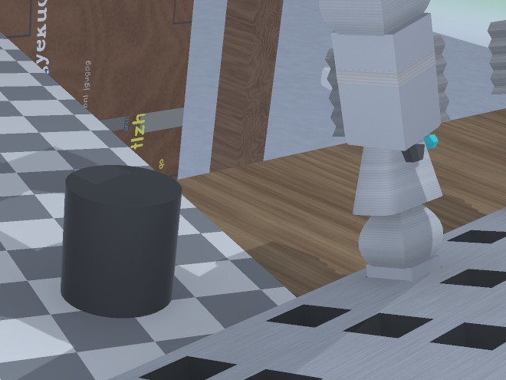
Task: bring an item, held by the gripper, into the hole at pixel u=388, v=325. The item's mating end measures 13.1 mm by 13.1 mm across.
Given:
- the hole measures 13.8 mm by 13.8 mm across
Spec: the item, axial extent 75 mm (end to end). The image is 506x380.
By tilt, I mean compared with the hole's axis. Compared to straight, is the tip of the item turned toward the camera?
No
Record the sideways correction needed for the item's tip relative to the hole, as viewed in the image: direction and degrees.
Left, 2°
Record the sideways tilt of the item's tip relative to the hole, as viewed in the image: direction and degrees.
Right, 2°
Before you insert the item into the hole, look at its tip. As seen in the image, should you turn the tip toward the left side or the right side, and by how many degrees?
The left side, 2 degrees
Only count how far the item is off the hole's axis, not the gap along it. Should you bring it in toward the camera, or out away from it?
Out away from it
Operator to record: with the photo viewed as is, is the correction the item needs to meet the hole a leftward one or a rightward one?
Leftward
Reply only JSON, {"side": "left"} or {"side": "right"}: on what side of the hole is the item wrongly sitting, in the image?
{"side": "right"}
